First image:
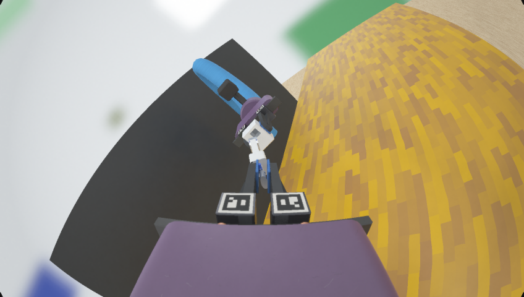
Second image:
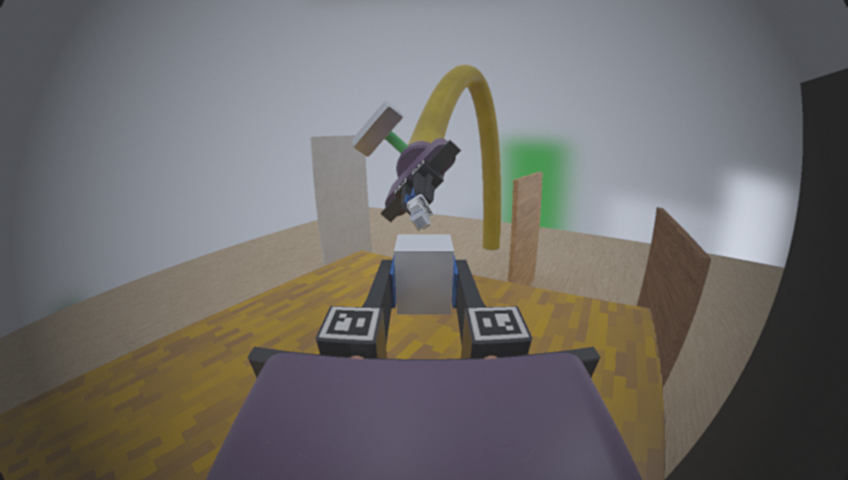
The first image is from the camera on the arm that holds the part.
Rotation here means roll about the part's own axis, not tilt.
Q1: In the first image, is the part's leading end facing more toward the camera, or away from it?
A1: Away
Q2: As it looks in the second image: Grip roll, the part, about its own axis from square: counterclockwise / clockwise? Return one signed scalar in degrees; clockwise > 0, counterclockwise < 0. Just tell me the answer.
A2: 13.3
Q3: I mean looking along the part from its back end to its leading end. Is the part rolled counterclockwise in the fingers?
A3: Yes
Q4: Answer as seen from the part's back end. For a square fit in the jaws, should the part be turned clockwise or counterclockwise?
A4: Clockwise
